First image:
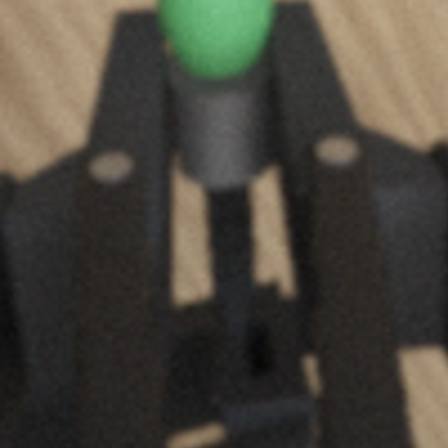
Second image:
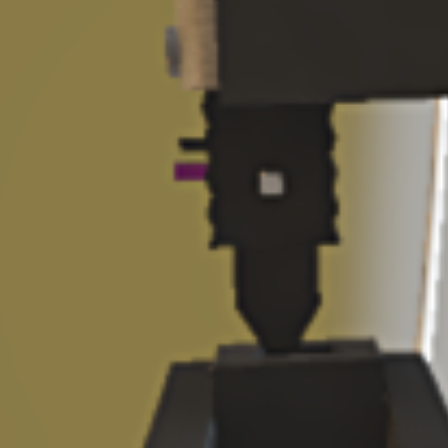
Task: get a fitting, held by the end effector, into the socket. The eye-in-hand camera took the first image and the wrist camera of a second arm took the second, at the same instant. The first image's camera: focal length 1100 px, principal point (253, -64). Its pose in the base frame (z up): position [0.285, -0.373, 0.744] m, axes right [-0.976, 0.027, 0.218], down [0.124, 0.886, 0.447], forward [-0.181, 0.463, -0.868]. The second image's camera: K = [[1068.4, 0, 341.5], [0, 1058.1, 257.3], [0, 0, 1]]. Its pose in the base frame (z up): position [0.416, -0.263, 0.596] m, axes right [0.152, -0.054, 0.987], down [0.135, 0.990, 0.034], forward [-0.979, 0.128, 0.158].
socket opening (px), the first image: (259, 347)
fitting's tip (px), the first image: (237, 333)
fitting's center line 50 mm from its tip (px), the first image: (219, 72)
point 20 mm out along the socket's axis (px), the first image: (254, 249)
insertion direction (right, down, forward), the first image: [0.05, 0.92, 0.38]
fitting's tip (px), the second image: (280, 347)
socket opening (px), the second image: (297, 350)
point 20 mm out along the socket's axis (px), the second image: (292, 219)
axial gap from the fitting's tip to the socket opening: 1 mm
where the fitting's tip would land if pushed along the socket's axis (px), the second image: (281, 356)
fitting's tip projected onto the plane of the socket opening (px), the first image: (238, 339)
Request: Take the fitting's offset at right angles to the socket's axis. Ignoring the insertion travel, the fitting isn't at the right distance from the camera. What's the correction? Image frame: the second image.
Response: Move it farther from the camera.
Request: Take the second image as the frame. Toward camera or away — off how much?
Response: 3 mm toward the camera.
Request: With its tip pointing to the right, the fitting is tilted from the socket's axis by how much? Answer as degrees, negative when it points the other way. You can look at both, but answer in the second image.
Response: 0.0
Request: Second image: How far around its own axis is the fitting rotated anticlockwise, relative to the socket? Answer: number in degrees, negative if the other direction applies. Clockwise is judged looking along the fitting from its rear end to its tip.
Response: -3.0
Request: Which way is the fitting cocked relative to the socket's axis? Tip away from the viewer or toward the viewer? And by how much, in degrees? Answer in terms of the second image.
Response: away, 0.2°
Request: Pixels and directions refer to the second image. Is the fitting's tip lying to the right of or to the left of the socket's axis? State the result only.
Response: left
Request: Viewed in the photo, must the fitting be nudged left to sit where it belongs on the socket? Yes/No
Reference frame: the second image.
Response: No
